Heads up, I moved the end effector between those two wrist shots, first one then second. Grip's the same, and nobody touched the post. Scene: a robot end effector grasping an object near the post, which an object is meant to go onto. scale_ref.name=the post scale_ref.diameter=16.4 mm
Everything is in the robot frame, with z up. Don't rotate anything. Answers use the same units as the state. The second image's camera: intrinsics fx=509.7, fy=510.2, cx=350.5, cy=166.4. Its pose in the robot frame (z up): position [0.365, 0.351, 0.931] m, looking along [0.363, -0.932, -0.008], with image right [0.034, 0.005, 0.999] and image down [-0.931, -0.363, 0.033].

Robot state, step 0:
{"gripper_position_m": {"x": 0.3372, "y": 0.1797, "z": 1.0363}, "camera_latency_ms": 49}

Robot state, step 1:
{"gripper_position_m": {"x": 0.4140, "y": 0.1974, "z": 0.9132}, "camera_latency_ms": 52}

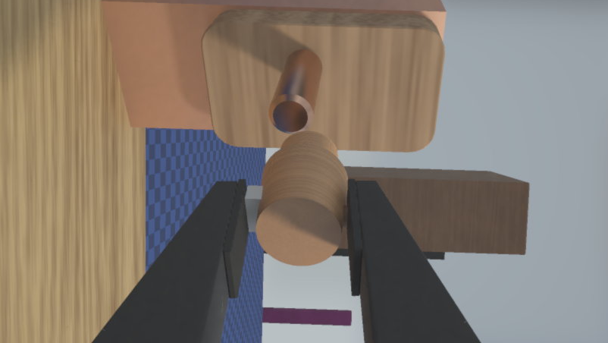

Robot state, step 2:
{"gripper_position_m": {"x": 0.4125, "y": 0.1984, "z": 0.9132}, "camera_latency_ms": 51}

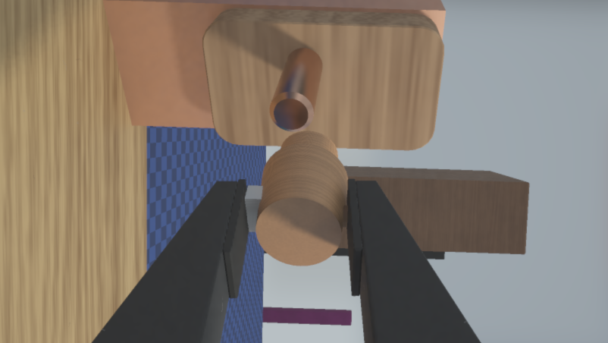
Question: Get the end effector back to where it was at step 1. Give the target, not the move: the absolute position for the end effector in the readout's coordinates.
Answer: {"x": 0.4140, "y": 0.1974, "z": 0.9132}

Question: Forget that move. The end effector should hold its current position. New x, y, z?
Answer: {"x": 0.4125, "y": 0.1984, "z": 0.9132}

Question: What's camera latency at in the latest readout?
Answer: 51 ms
